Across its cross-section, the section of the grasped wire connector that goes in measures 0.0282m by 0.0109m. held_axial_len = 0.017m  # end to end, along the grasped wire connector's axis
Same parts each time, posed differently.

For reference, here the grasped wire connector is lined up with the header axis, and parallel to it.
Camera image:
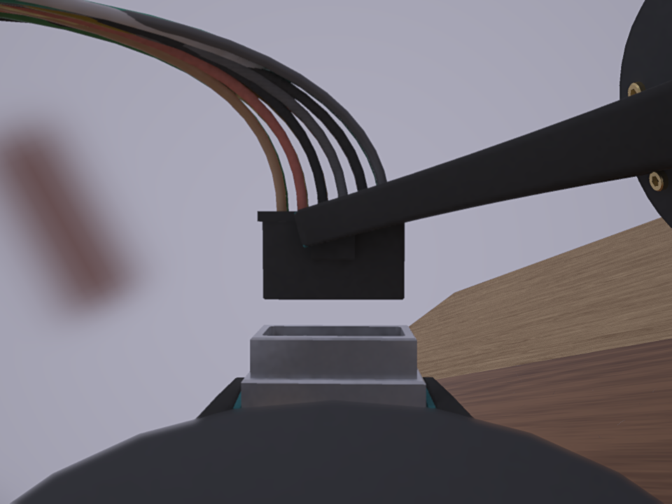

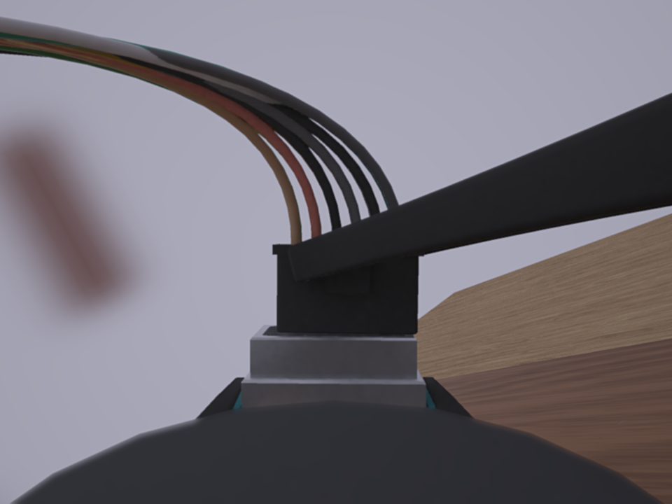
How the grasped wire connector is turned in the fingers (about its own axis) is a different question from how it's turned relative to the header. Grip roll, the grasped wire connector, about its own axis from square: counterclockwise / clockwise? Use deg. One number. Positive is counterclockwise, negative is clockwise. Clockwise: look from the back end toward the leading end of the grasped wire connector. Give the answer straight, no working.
25
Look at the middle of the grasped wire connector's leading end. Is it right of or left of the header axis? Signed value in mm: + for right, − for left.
2.6
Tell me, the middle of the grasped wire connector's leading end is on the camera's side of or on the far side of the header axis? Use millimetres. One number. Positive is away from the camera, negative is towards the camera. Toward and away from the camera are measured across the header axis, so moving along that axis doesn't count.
0.1
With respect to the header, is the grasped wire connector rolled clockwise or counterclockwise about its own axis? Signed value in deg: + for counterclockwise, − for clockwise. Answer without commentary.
1
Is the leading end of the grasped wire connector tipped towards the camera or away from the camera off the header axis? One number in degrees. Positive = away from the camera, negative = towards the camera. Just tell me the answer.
0
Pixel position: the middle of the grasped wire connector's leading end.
(346, 329)
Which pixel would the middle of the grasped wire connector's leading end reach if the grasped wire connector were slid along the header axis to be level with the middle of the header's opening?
(346, 330)
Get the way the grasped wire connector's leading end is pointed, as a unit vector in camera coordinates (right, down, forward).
[-0.01, 1.00, 0.04]

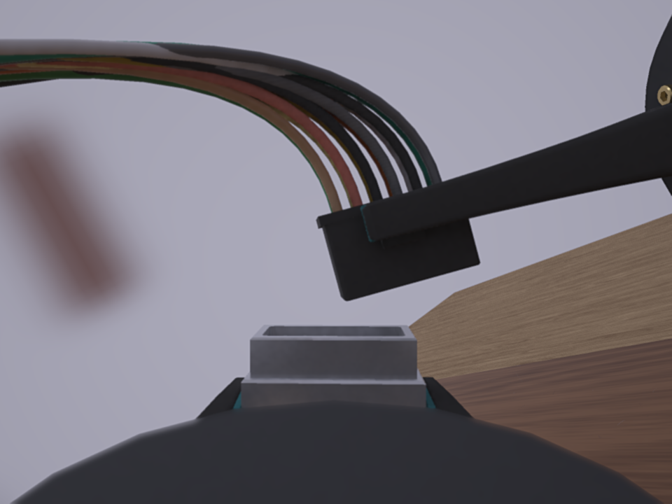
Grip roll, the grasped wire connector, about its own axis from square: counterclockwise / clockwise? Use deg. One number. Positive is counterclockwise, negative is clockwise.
1
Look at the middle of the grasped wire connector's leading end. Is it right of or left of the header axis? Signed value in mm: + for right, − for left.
15.3
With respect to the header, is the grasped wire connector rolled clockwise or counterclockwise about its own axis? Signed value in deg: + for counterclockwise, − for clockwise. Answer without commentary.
6
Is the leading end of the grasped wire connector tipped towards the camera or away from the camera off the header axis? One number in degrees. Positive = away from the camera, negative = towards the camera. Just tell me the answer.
0
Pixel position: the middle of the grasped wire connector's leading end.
(408, 281)
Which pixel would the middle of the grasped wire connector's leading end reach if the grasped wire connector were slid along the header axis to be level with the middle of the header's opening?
(408, 331)
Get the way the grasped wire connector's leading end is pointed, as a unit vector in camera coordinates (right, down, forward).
[0.26, 0.96, 0.03]

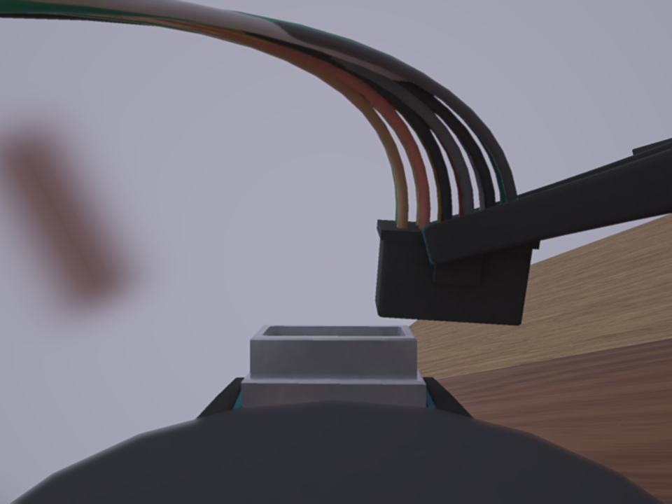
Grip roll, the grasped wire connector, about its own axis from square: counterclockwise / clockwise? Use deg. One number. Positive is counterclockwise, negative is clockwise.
0
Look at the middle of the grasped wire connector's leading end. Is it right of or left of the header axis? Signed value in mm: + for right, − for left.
22.7
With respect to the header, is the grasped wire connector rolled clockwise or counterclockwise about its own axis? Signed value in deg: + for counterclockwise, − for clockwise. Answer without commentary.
1
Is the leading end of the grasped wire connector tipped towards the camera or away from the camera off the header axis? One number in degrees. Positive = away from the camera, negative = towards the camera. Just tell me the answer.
11
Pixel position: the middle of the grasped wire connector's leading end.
(444, 312)
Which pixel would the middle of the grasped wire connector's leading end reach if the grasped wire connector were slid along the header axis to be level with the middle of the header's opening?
(444, 331)
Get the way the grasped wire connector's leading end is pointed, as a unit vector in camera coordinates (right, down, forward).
[-0.06, 0.97, 0.24]

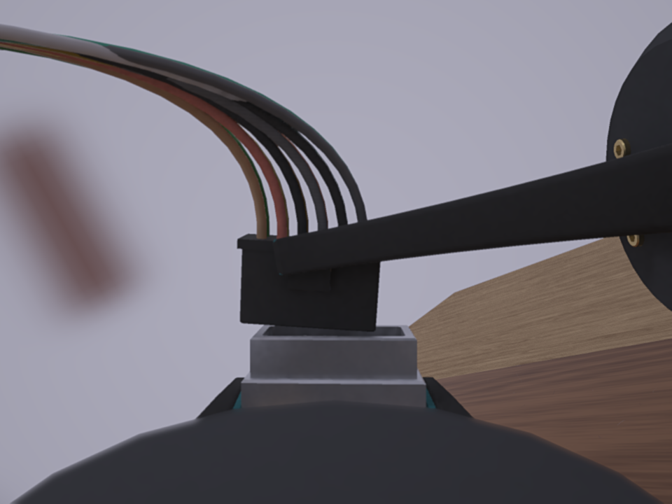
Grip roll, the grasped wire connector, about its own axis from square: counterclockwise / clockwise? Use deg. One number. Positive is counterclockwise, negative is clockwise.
0
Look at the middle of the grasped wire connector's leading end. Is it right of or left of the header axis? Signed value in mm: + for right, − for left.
-5.3
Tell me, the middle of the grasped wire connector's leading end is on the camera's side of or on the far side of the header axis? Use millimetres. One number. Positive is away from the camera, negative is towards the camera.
3.6
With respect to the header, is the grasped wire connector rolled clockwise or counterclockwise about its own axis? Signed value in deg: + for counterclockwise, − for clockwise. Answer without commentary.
0
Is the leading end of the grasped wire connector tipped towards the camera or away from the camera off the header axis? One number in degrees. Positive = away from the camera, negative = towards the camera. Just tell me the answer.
6
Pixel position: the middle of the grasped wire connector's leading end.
(309, 321)
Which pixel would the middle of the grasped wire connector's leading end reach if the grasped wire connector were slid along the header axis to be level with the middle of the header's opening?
(309, 327)
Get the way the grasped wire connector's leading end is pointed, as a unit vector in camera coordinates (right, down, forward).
[-0.05, 0.99, 0.14]

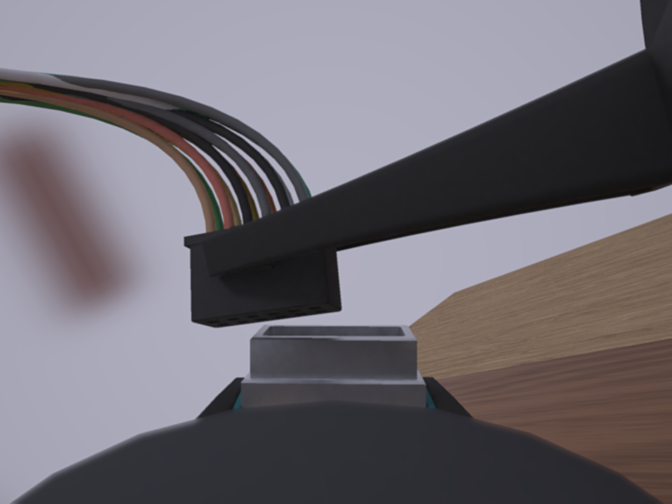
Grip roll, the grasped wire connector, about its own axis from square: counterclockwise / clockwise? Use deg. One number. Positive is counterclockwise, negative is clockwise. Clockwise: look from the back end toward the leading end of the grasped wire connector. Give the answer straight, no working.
12
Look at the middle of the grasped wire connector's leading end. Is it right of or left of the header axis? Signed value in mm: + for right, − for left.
-13.5
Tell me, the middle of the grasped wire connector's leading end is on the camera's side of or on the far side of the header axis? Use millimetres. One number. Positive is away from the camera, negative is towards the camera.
-5.0
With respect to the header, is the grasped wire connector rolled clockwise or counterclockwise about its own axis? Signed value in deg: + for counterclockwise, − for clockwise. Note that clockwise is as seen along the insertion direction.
-13
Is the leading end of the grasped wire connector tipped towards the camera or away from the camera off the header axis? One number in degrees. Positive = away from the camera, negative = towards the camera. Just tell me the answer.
-19
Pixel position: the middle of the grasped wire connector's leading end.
(267, 316)
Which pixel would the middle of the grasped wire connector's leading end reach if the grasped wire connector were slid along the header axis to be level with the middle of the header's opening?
(267, 336)
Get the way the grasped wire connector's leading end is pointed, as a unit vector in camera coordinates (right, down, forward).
[0.09, 0.96, -0.27]
